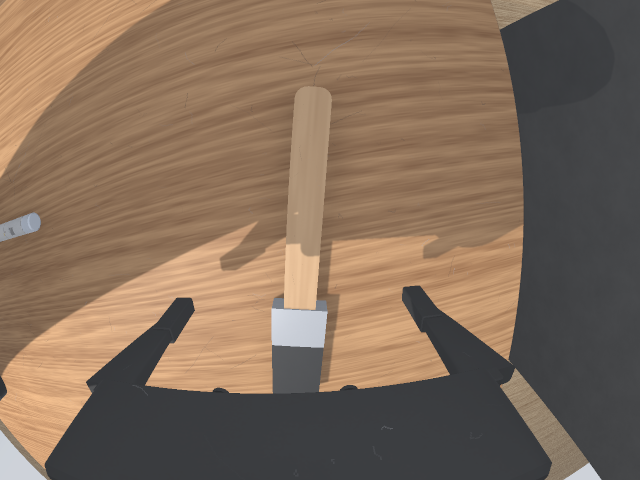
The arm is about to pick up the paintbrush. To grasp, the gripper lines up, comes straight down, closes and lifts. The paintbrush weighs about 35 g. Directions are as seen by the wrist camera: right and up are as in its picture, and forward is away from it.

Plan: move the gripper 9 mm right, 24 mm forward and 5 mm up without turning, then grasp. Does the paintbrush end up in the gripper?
Yes
